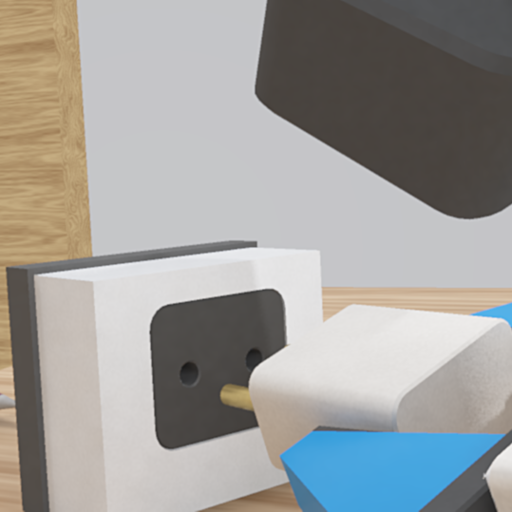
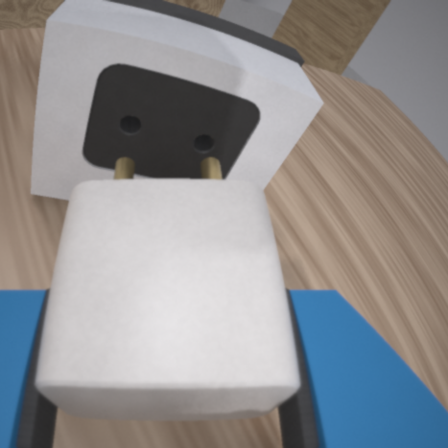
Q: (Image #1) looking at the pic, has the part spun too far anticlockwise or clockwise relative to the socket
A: anticlockwise
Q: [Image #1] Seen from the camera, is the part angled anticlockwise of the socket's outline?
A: Yes
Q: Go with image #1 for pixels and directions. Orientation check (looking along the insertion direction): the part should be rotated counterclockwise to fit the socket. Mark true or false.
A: False
